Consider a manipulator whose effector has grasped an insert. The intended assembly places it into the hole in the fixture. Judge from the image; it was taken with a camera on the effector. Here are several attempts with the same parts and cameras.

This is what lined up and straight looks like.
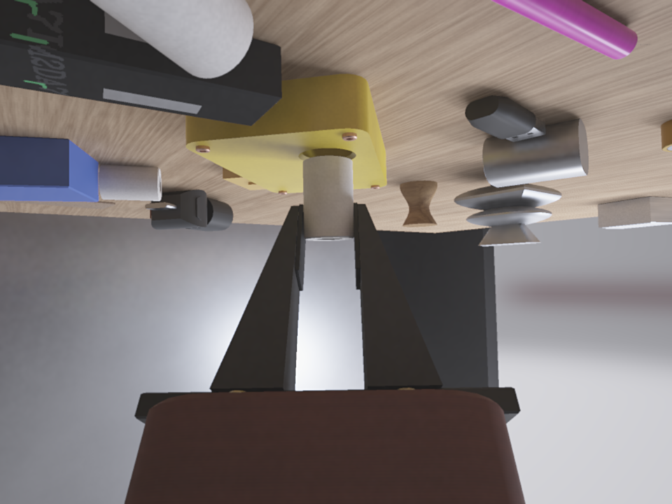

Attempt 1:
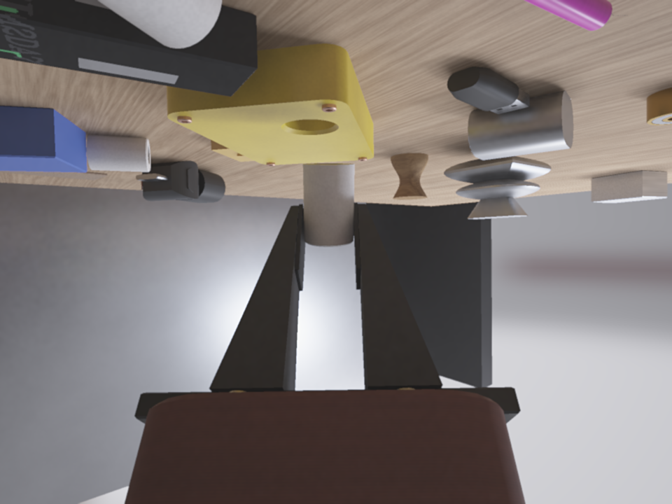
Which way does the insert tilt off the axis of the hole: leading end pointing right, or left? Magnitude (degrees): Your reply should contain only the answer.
Right, 1°
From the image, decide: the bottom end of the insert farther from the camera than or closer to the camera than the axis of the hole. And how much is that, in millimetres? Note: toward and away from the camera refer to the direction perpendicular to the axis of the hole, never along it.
Closer, 6.2 mm
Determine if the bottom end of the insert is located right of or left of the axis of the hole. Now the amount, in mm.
Right, 5.9 mm
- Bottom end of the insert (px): (328, 164)
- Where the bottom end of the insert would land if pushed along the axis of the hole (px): (327, 122)
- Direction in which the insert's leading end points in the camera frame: [0.00, -0.97, -0.25]
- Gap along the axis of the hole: 13.5 mm

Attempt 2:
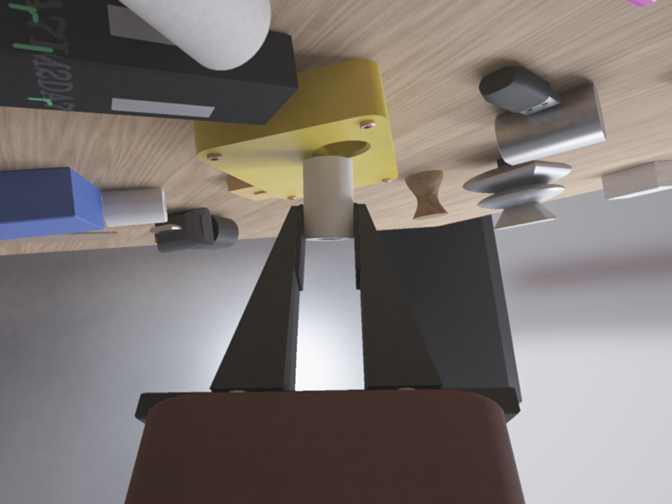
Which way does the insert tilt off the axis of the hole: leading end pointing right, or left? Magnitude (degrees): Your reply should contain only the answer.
Right, 7°
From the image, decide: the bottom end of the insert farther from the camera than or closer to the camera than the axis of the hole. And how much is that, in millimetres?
Farther, 5.1 mm
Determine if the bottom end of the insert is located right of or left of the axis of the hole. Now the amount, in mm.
Left, 5.1 mm
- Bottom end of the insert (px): (327, 162)
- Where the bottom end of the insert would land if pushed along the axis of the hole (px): (326, 157)
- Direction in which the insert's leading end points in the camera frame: [-0.02, -1.00, 0.03]
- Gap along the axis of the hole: 1.7 mm
